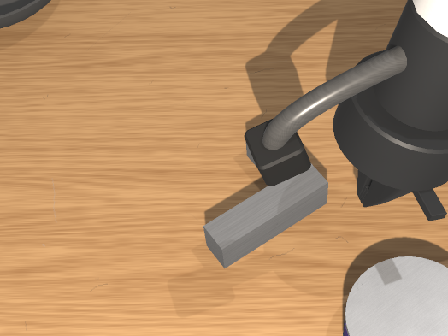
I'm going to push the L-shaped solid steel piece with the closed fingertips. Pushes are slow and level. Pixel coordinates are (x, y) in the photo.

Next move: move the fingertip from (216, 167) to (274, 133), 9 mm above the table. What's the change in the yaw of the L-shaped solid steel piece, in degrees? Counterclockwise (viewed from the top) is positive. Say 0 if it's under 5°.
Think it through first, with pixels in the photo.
In the photo, it goes mostly right.
The center of mass is at (270, 194).
The push's line passes above the center of mass.
Pushing right, above the center of mass, turns it clockwise.
Answer: -32
